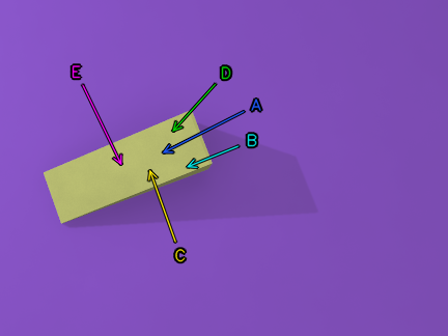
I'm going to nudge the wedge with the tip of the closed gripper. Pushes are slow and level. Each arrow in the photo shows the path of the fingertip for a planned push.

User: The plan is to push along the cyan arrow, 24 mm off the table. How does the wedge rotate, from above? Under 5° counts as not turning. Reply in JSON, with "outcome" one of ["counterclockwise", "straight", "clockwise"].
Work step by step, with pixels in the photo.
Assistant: The push goes from (238, 146) to (187, 166).
In the photo, it goes mostly left.
The center of mass is at (145, 161).
The push's line passes below the center of mass.
Pushing left, below the center of mass, turns it clockwise.
Answer: {"outcome": "clockwise"}
